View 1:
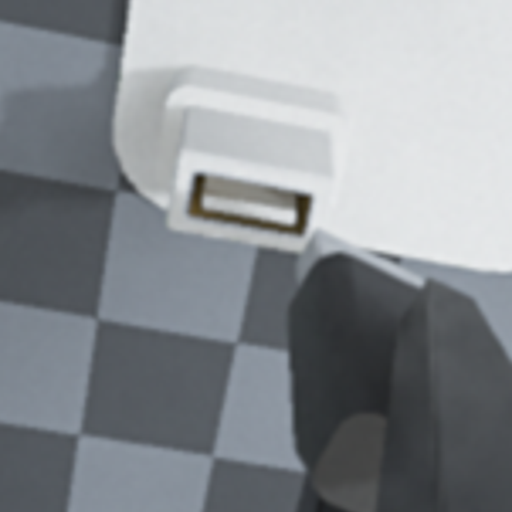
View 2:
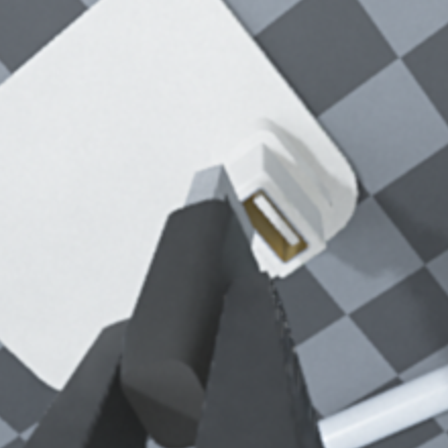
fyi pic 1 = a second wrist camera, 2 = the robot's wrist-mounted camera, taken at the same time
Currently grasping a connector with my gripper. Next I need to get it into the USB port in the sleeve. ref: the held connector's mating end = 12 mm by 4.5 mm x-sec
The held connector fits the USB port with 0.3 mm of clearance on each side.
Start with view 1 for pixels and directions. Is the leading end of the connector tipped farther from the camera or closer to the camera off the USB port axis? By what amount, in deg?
7 deg farther
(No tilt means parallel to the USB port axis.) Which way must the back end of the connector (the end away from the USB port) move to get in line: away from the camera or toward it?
Away from the camera
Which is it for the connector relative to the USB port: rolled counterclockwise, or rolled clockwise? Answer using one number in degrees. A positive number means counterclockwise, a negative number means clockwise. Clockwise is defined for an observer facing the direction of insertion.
-16
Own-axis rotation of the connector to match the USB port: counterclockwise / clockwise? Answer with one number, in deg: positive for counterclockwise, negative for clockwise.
+16
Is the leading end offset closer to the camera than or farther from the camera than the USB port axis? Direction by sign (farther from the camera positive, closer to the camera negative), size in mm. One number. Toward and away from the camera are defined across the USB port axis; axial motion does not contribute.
+2.3
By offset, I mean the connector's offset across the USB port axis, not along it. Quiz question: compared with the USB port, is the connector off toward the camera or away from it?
Away from it
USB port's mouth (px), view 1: [250, 205]
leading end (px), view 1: [359, 270]
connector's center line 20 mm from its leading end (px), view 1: [373, 350]
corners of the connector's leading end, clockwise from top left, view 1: [316, 225], [423, 277], [401, 315], [295, 264]
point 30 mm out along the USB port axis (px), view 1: [243, 350]
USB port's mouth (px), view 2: [272, 226]
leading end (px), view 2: [225, 203]
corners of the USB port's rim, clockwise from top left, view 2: [234, 206], [261, 187], [310, 246], [284, 264]
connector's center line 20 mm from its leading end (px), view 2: [205, 280]
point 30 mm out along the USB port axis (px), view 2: [276, 327]
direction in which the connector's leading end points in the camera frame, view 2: [0.11, -0.55, 0.83]
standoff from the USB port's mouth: 10.8 mm
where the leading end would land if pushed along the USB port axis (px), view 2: [227, 174]
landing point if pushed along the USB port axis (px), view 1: [355, 223]
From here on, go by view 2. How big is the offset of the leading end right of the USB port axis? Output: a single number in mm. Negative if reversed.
-7.1
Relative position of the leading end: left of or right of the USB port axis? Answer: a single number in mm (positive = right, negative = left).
-7.1
